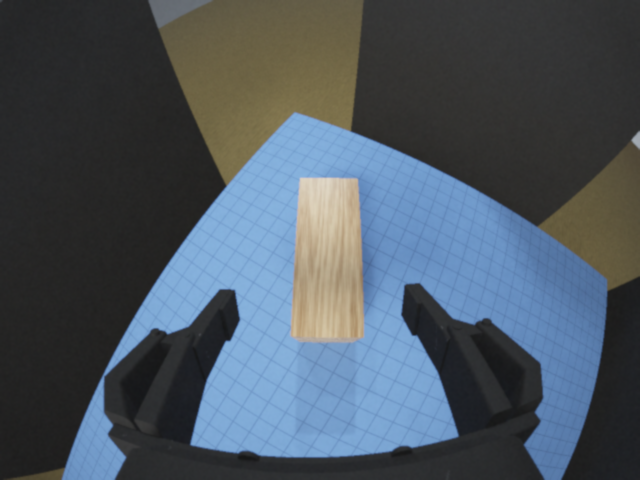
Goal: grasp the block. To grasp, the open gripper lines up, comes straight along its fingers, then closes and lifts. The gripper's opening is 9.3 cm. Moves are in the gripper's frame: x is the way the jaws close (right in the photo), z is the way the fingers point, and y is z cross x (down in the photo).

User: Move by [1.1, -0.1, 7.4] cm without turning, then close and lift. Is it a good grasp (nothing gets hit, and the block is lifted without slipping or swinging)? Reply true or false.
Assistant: true

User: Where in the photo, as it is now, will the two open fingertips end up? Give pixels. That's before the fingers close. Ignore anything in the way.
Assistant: [275, 259] and [389, 255]

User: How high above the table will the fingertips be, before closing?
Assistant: 8.1 cm
